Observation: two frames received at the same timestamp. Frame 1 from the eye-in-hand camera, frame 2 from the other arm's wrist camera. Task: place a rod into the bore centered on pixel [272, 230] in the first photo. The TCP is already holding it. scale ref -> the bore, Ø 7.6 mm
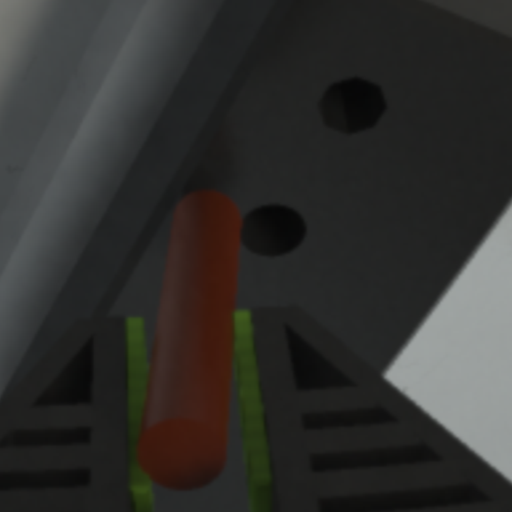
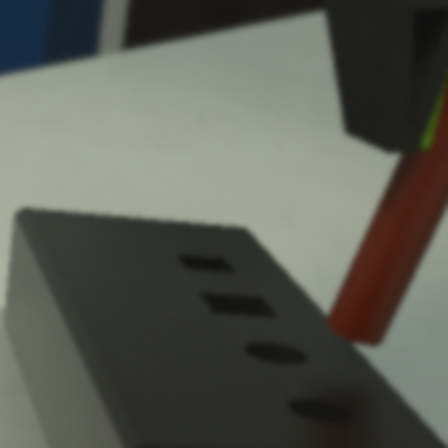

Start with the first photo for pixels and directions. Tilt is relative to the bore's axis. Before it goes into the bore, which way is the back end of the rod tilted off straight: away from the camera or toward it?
The back end is tilted 13° toward the camera.
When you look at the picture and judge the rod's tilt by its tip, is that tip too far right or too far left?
The tip is too far right.
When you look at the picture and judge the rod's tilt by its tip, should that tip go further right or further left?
The tip should go further left.
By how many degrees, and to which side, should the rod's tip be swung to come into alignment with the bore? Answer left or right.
3 degrees, left
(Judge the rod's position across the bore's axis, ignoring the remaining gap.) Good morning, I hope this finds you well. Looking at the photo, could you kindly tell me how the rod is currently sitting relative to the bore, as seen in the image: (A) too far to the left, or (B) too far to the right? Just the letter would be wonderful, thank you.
A
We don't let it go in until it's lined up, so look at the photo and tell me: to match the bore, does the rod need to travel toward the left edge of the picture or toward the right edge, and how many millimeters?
Toward the right edge, 7 mm
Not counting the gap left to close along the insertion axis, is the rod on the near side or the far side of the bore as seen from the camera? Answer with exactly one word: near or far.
near
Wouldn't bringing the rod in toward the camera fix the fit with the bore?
No
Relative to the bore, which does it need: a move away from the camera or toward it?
away
